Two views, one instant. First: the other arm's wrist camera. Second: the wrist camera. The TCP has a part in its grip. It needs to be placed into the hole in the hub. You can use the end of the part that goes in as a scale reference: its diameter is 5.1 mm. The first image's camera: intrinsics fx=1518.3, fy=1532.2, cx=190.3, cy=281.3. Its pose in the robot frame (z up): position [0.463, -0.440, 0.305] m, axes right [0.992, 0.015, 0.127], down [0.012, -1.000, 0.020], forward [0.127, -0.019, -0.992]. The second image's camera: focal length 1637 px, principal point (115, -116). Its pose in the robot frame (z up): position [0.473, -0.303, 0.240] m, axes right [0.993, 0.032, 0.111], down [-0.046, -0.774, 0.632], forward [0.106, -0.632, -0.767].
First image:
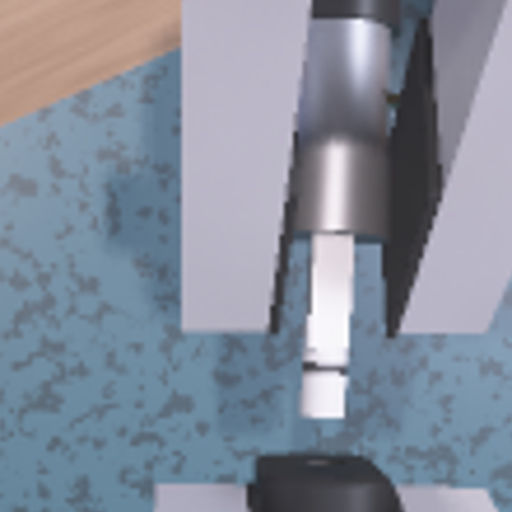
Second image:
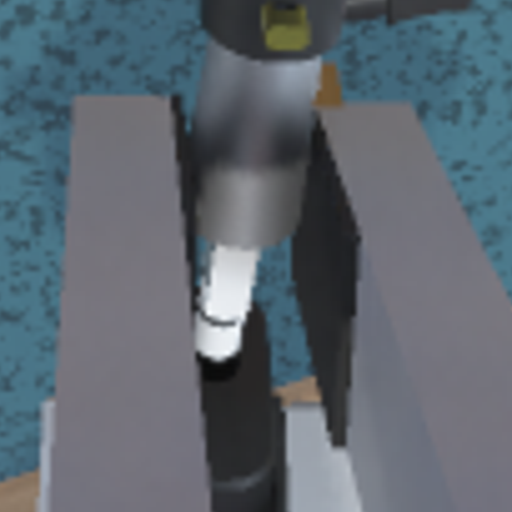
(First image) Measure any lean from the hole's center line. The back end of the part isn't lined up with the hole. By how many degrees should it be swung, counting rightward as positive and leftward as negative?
-2.5°
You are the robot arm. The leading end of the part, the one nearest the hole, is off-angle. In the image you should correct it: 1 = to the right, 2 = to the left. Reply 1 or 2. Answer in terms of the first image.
1
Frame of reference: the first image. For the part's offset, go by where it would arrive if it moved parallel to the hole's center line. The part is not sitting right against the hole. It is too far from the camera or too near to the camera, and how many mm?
Too near to the camera, by 1.2 mm.
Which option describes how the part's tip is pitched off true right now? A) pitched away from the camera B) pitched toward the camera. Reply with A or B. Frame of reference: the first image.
B
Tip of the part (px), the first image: (321, 417)
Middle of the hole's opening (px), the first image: (322, 462)
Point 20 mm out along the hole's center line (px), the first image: (324, 289)
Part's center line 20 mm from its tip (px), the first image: (331, 245)
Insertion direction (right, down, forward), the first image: [-0.01, 1.00, -0.01]
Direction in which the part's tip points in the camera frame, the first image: [-0.06, 0.99, -0.09]
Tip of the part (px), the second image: (215, 340)
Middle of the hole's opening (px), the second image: (214, 361)
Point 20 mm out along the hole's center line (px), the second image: (227, 246)
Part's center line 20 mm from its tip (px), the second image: (237, 210)
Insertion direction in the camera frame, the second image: [-0.03, 0.79, 0.61]
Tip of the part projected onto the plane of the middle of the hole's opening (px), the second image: (212, 369)
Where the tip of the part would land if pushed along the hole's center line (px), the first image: (321, 463)
